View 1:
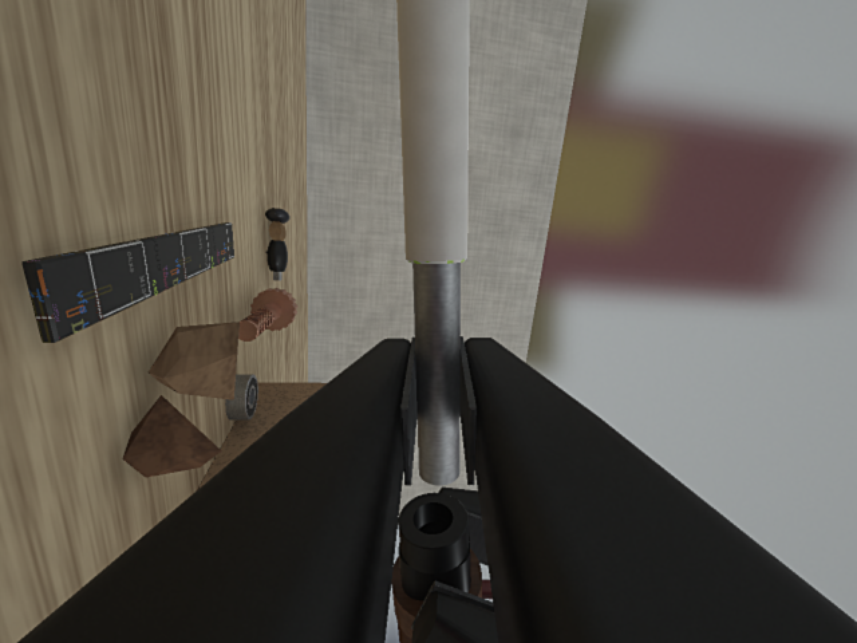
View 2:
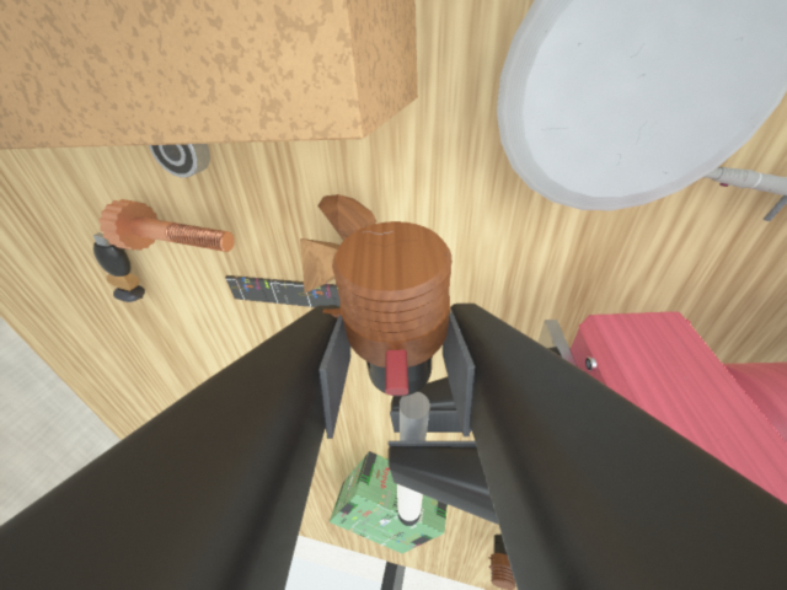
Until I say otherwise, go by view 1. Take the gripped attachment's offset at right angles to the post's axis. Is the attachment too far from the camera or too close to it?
Too far from the camera, by 4.8 mm.
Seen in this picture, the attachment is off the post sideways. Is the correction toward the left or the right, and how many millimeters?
Toward the right, 1.8 mm
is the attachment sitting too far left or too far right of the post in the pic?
too far left
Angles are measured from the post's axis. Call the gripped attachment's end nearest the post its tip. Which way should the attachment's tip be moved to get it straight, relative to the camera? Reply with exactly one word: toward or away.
away
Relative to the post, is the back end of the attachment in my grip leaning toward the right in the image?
Yes
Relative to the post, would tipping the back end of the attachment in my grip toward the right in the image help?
No
